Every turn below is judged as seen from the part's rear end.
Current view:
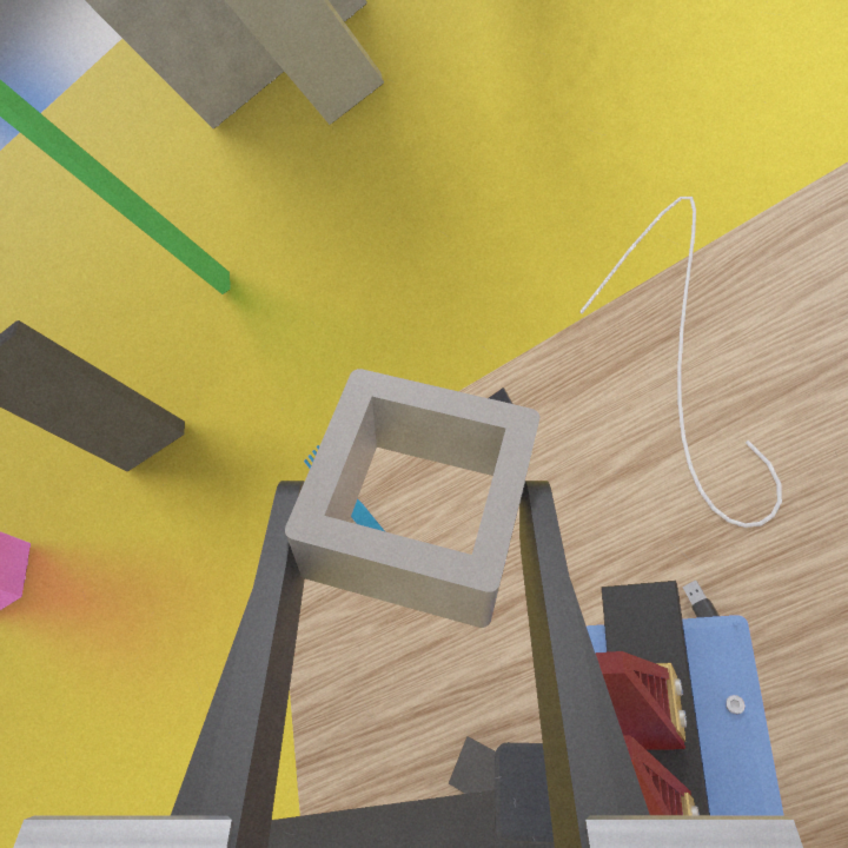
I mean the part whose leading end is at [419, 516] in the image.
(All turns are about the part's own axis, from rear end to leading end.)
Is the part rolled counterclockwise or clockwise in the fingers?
clockwise
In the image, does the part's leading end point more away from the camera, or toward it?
away
